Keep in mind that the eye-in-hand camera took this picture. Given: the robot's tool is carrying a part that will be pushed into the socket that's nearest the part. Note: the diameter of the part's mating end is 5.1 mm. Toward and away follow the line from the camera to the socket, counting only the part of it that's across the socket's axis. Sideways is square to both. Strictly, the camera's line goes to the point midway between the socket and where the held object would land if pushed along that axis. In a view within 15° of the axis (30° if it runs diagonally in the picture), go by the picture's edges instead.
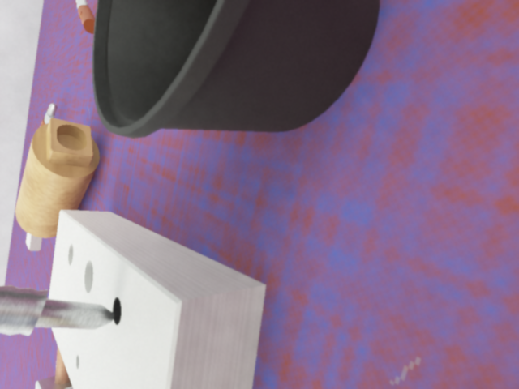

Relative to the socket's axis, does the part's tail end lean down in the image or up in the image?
Up
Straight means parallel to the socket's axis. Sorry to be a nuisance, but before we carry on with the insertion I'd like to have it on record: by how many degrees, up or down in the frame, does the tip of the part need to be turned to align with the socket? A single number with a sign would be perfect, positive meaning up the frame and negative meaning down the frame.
+15°
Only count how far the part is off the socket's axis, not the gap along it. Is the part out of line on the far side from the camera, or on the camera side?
On the far side from the camera, 2 mm.
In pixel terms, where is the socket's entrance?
[116, 310]
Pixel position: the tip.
[111, 318]
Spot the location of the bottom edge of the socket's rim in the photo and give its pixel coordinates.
[117, 324]
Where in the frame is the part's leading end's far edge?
[109, 318]
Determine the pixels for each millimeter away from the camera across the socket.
1.6
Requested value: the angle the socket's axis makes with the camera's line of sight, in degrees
72°
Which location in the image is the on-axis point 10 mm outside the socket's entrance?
[62, 321]
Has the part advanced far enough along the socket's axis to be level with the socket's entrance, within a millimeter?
Yes
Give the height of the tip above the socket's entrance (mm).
0 mm
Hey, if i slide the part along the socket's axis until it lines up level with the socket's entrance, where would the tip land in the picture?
[113, 317]
